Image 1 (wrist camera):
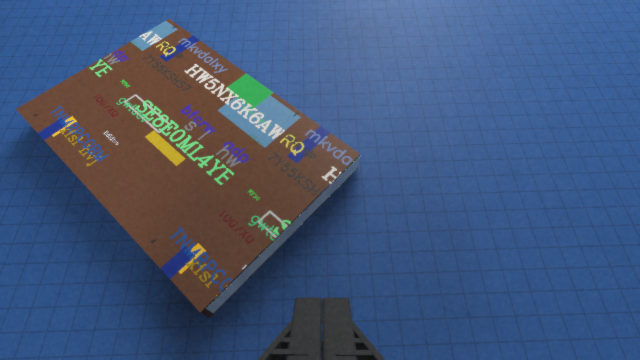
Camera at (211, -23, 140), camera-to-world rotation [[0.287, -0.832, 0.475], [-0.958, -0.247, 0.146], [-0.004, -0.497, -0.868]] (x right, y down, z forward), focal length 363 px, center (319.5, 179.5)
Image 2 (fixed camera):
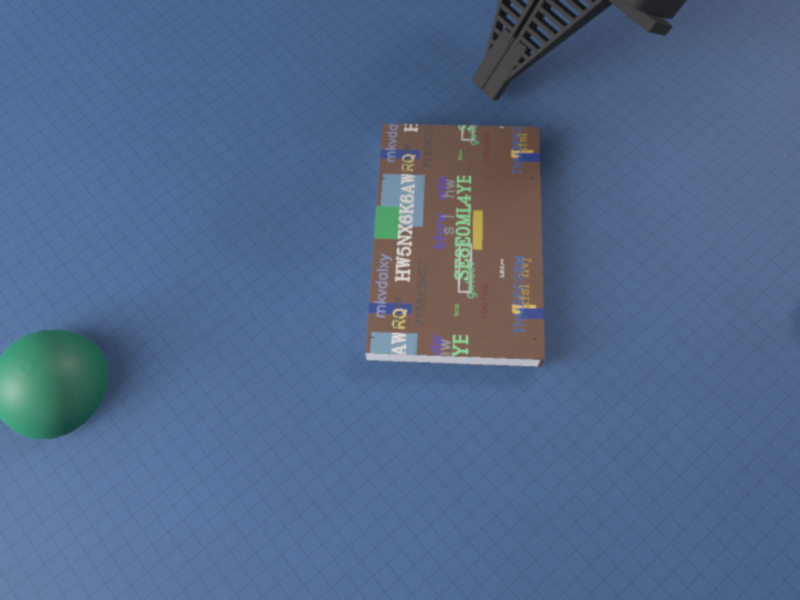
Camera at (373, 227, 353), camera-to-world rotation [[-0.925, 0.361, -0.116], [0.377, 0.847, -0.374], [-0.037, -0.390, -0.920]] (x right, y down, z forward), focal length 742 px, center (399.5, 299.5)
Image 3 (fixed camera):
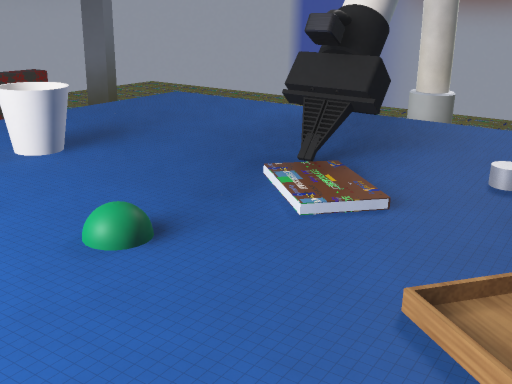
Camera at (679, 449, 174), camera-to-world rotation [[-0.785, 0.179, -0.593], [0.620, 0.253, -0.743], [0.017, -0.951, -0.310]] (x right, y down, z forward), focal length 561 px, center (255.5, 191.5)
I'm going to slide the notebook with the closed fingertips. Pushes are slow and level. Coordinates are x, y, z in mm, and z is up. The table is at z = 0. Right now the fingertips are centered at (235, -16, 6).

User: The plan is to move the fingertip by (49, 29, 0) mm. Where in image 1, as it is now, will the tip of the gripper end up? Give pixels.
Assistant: (290, 172)

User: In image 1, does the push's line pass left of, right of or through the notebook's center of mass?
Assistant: Right of it

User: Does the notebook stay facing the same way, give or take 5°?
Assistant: No.

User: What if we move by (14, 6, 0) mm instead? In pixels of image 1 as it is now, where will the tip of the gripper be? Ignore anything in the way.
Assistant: (316, 263)

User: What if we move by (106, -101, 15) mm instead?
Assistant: (626, 117)
